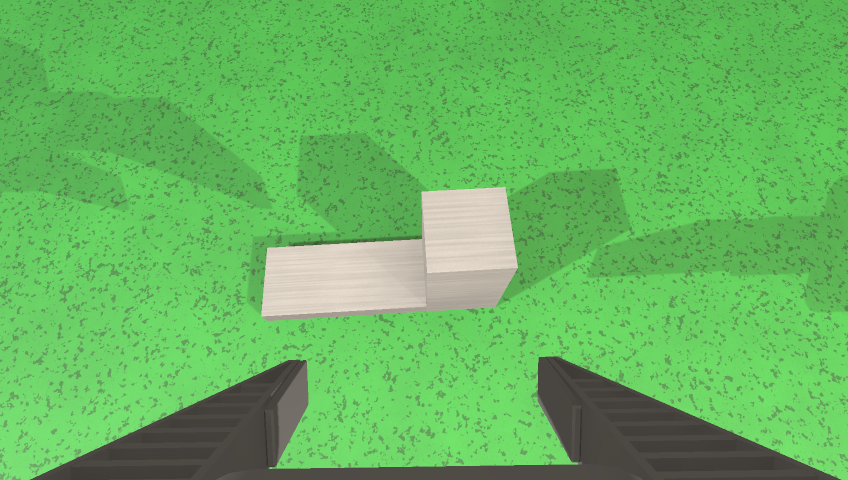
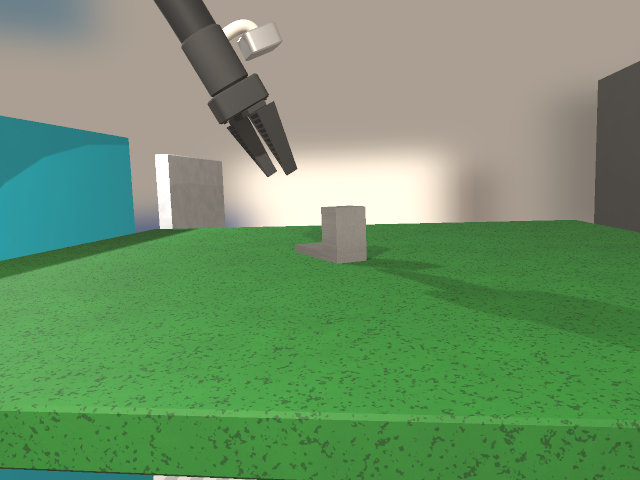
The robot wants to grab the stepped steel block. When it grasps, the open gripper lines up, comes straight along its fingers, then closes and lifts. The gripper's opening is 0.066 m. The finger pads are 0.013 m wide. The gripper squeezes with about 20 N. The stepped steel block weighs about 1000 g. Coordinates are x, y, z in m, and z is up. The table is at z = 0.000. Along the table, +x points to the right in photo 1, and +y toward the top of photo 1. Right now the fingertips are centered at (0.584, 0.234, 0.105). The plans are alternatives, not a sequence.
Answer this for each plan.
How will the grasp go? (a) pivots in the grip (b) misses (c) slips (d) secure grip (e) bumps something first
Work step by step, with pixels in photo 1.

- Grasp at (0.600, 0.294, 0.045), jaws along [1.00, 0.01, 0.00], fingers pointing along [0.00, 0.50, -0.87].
Open fingertips: (387, 260) and (528, 259)
Their height above the table: 0.045 m
Way in: clear.
The fingers overlap it by 0.022 m from their tips.
Width at the pads: 0.038 m
Once gripped, the pads press on it head-on.
Weight: about 1000 g
Center of mass: (428, 262)
The pads can hold that.
Answer: d

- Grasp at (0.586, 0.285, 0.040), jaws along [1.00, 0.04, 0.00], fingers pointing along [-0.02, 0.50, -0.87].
Open fingertips: (356, 282) and (496, 278)
Their height above the table: 0.040 m
Way in: a finger hits the stepped steel block at (509, 271).
Answer: e

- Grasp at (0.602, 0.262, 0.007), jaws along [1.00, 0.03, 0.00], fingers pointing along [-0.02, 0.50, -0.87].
Open fingertips: (394, 345) and (521, 341)
Their height above the table: 0.007 m
Way in: clear.
Between the pads: nothing. They close 0.016 m to the side of it.
Answer: b

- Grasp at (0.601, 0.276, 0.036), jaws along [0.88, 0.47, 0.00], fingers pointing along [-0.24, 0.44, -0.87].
Open fingertips: (395, 334) and (517, 270)
Their height above the table: 0.036 m
Way in: clear.
The fingers overlap it by 0.020 m from their tips.
They meet a corner or a slope.
That's too steep for friction to hold.
Answer: c

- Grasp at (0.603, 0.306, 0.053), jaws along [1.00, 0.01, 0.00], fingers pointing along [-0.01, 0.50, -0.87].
Open fingertips: (392, 230) and (534, 228)
Their height above the table: 0.053 m
Way in: clear.
The fingers overlap it by 0.016 m from their tips.
Width at the pads: 0.038 m
Once gripped, the pads press on it head-on.
Weight: about 1000 g
Center of mass: (428, 262)
The pads can hold that.
Answer: d

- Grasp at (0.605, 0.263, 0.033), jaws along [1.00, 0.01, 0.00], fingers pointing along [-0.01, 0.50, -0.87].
Open fingertips: (396, 330) and (538, 329)
Their height above the table: 0.033 m
Way in: clear.
Between the pads: nothing. They close 0.014 m to the side of it.
Answer: b
